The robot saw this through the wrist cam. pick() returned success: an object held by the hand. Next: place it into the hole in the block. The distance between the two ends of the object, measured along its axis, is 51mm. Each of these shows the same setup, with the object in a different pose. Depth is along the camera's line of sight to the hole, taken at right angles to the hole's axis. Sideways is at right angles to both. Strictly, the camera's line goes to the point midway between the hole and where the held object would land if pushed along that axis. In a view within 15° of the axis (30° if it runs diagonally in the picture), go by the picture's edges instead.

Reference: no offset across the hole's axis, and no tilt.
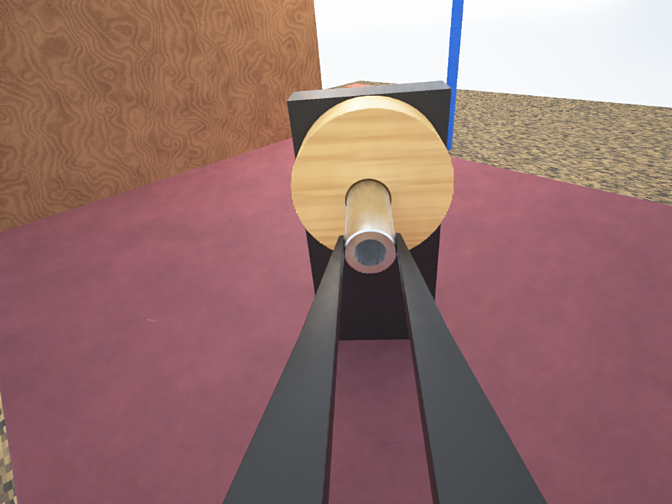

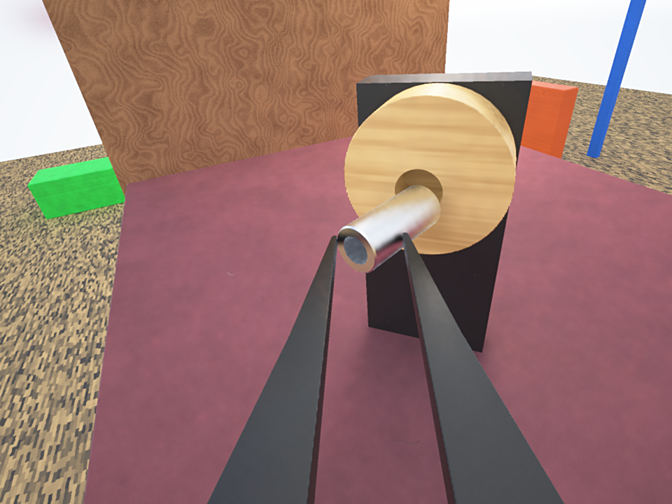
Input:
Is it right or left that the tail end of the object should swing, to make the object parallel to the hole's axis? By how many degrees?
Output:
Right, 19°

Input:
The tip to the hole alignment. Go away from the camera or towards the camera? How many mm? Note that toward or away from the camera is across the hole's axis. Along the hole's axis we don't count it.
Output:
Towards, 2.9 mm

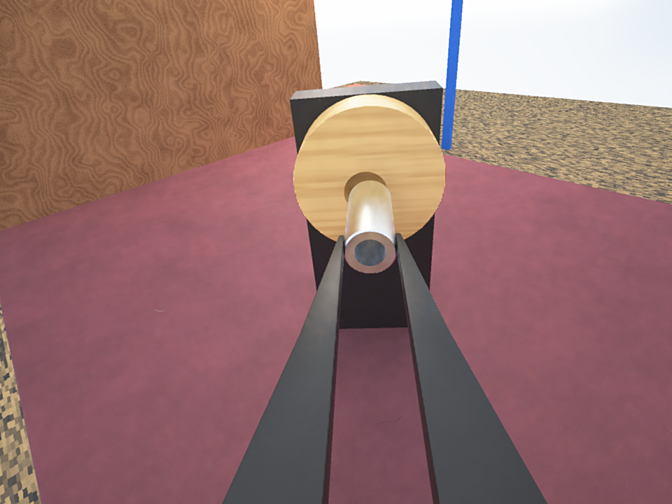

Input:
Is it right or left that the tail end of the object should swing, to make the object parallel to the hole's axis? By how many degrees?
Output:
Right, 1°

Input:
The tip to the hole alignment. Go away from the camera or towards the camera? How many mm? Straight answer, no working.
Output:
Away, 2.5 mm

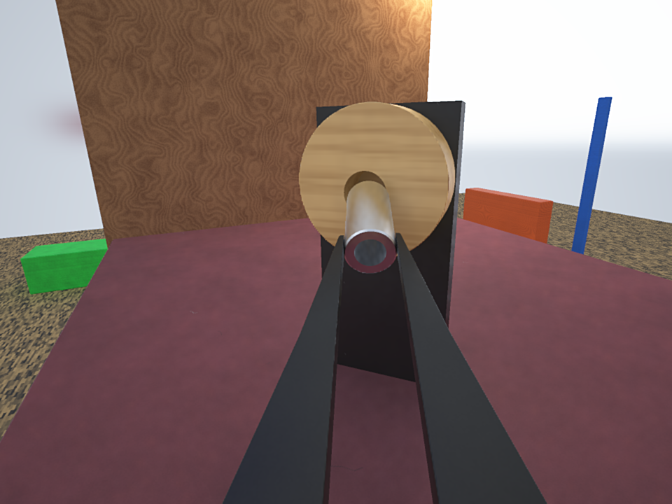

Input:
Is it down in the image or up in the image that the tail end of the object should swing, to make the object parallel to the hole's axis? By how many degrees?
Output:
Up, 23°

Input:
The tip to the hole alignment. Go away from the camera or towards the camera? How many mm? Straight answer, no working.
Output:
Away, 2.7 mm

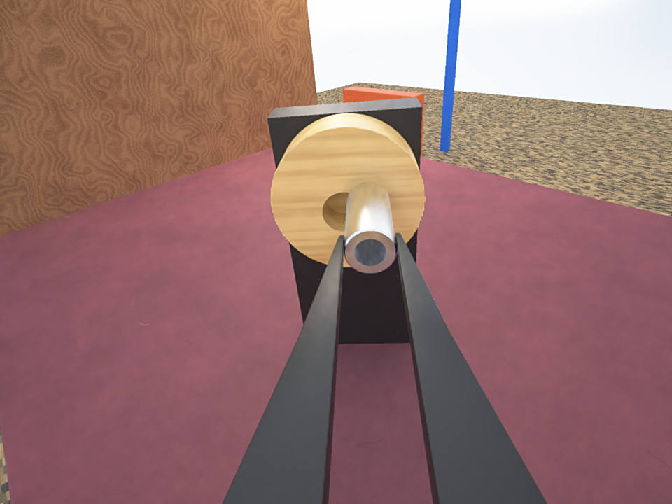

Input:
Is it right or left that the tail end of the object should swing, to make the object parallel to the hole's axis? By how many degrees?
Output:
0°

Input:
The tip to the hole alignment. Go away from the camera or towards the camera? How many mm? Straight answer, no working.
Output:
Away, 9.8 mm
